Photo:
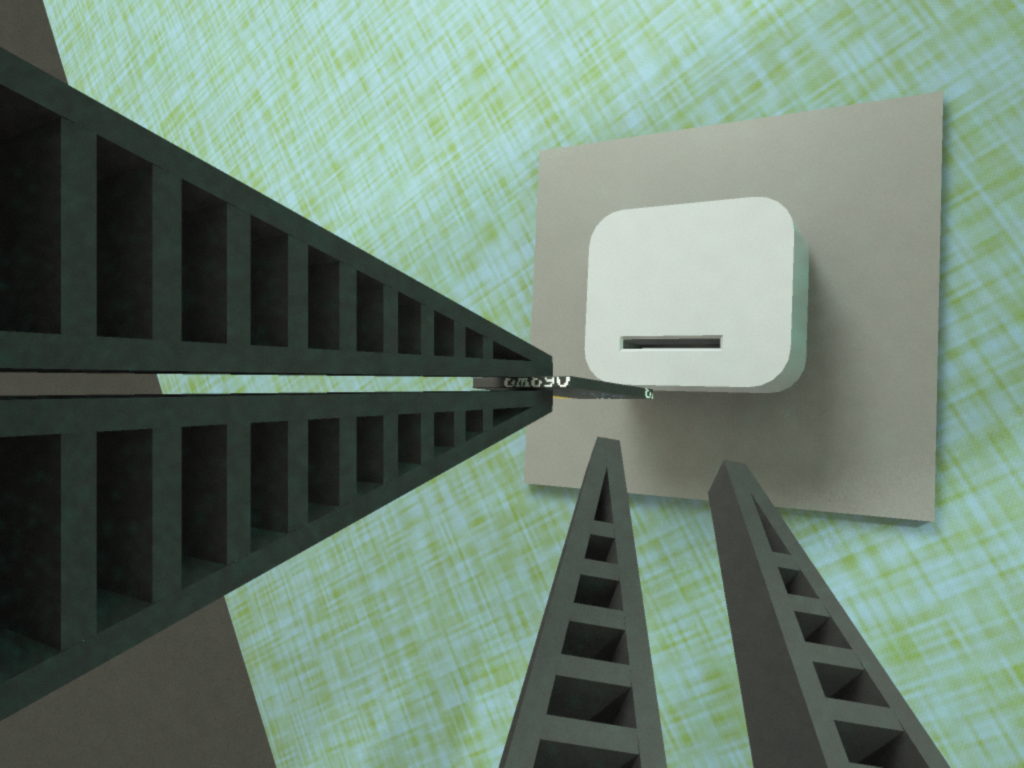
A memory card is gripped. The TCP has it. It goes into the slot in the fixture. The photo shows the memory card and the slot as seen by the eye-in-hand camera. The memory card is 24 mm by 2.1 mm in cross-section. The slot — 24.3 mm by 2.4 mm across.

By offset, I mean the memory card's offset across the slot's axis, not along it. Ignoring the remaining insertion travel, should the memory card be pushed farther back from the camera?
No.
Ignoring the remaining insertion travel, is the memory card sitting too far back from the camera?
Yes.
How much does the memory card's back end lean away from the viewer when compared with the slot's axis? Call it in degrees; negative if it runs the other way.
10
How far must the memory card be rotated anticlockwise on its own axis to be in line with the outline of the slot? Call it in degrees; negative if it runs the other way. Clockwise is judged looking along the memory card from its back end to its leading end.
-1
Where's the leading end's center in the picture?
(605, 394)
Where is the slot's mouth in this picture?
(669, 343)
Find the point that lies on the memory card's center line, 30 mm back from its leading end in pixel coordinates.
(524, 383)
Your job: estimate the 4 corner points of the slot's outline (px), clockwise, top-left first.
(622, 339), (720, 337), (719, 348), (621, 348)
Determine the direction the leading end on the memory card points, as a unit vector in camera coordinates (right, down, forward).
[0.62, 0.08, 0.78]
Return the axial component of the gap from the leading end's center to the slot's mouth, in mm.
18.4 mm
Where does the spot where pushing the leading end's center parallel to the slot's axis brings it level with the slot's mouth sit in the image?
(633, 398)
